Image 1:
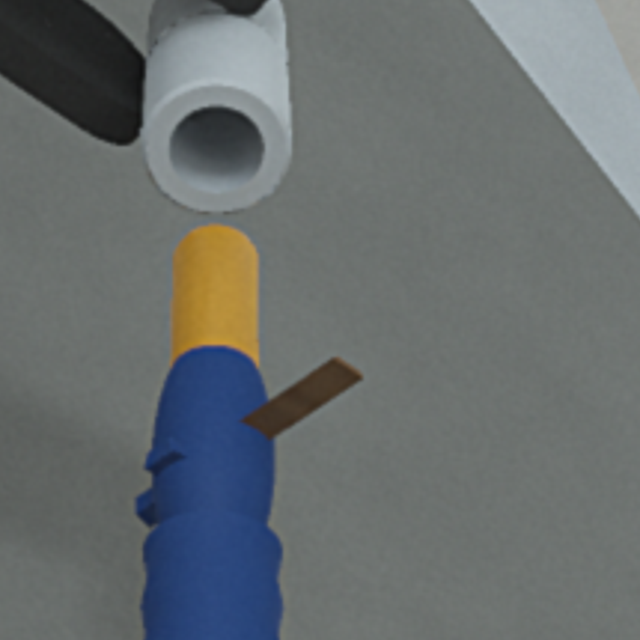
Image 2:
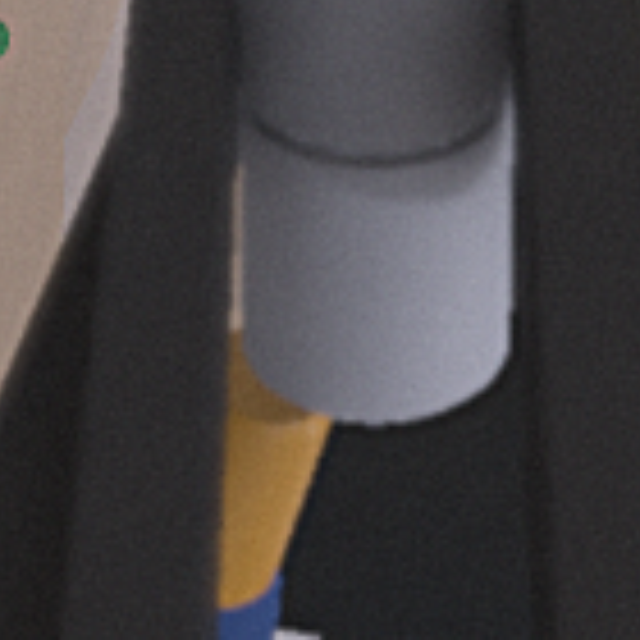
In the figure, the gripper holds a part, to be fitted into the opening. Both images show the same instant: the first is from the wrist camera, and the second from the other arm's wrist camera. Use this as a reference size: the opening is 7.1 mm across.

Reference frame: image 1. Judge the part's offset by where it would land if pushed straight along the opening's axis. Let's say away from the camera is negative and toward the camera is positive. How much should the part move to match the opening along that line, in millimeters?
+6.0 mm

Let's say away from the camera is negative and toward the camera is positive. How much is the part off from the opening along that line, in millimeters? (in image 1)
-6.0 mm

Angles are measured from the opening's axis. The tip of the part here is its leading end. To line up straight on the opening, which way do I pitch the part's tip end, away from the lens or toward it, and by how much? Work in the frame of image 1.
Away from the lens, 18°

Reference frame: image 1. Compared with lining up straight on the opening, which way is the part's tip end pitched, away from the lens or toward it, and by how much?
Toward the lens, 18°
